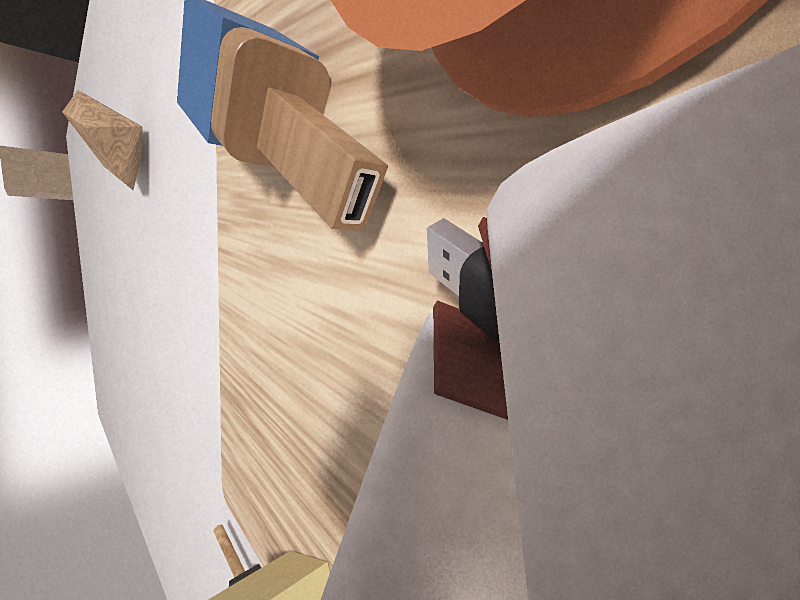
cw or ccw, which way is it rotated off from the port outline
ccw

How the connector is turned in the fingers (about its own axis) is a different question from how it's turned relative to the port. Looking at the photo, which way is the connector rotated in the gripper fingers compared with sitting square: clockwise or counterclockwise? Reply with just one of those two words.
counterclockwise

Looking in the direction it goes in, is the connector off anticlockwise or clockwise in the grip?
anticlockwise

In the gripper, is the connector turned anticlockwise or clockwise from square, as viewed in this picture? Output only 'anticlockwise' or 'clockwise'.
anticlockwise

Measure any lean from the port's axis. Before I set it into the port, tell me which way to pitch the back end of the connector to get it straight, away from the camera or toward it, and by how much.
Away from the camera by 2°

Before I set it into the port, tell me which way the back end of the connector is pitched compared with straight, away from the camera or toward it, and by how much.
Toward the camera by 2°

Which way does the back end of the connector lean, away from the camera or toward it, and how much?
Toward the camera, 2 degrees.

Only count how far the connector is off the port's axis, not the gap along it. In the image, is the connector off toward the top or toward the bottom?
Top

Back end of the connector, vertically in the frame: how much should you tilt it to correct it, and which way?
4°, down
